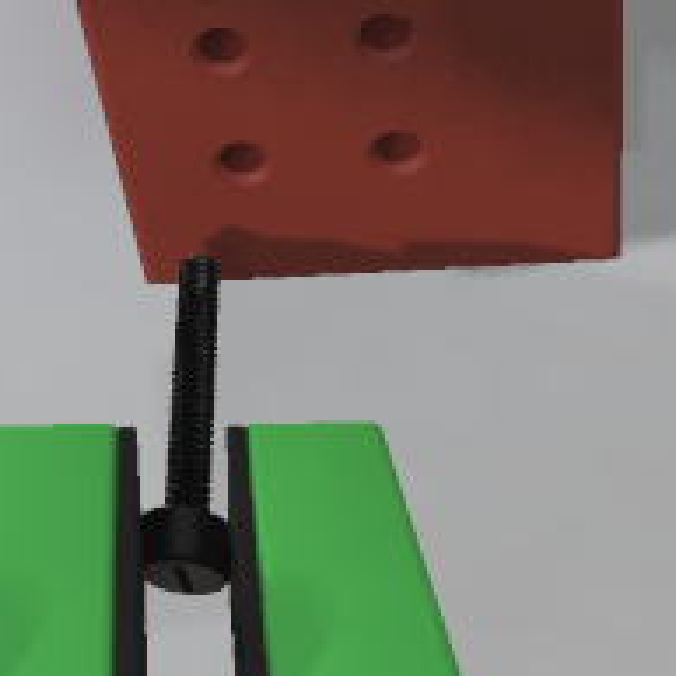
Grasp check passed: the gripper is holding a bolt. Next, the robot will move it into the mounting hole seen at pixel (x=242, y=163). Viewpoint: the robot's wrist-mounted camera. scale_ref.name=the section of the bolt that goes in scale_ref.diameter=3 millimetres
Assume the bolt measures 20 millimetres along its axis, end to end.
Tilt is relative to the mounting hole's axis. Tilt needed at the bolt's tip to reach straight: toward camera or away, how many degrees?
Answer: Away, 8°
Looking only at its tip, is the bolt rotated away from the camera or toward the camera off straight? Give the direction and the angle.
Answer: Toward the camera, 8°
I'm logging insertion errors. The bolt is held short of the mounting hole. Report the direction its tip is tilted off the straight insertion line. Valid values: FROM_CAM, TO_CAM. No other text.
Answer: TO_CAM
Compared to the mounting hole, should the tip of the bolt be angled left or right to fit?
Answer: Left.
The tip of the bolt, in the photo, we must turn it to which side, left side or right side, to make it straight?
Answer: left
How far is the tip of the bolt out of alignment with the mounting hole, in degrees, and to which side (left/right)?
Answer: 3 degrees, right
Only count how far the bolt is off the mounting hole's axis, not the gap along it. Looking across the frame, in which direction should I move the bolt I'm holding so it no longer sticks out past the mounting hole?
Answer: To the right.
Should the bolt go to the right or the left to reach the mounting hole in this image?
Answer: The right
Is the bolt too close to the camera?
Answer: No.
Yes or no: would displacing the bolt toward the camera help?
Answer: Yes
